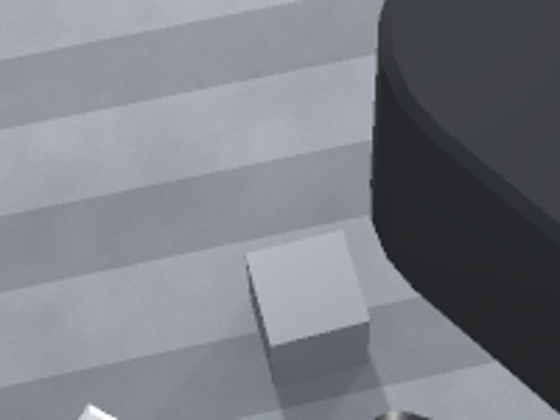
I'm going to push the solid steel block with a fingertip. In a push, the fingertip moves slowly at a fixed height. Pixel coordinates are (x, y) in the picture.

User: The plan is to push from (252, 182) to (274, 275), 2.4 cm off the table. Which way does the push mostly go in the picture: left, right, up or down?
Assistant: down

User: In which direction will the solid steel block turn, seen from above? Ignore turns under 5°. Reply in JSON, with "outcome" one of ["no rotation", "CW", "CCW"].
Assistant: {"outcome": "CCW"}
